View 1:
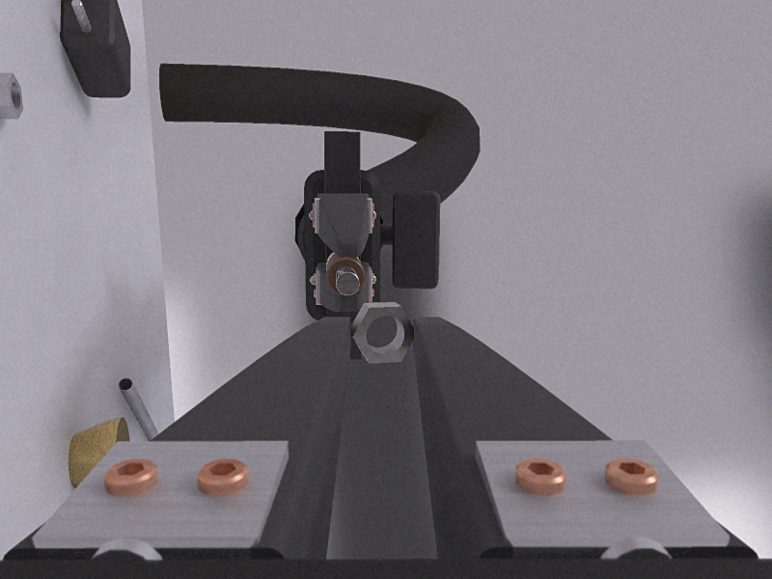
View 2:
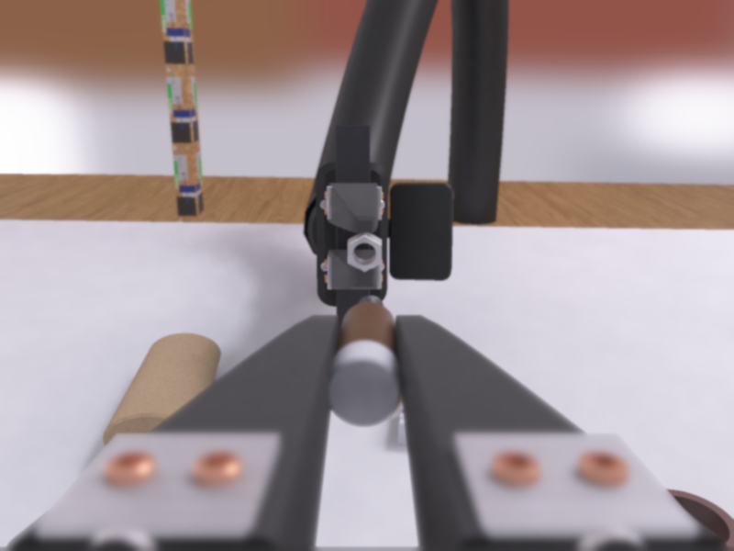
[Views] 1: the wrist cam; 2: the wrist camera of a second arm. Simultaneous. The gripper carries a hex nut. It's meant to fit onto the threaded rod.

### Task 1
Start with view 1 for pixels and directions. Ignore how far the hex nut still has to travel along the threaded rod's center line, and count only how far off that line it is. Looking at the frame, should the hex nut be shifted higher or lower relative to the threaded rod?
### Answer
Higher

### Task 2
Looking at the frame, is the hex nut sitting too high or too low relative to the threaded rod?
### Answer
Too low

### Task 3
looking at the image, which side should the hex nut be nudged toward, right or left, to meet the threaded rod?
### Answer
left

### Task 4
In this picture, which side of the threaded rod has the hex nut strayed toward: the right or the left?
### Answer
It has strayed toward the right.

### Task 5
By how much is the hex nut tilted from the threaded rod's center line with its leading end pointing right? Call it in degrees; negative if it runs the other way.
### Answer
-8

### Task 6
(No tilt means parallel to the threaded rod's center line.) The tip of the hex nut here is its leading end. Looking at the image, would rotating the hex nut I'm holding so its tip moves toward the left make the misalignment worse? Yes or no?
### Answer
Yes

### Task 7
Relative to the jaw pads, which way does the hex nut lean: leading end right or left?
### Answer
left
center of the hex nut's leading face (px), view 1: (379, 329)
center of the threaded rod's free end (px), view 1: (347, 283)
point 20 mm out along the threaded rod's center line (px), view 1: (349, 292)
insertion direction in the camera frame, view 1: [-0.09, -0.13, 0.99]
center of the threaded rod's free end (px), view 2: (370, 308)
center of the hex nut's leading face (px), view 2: (364, 254)
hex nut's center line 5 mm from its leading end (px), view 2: (364, 250)
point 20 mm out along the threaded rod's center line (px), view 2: (371, 292)
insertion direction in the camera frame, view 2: [-0.03, 0.20, -0.98]
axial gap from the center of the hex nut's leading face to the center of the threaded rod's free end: 58.7 mm
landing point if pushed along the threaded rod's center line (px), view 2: (358, 289)
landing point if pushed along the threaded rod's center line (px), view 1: (365, 294)
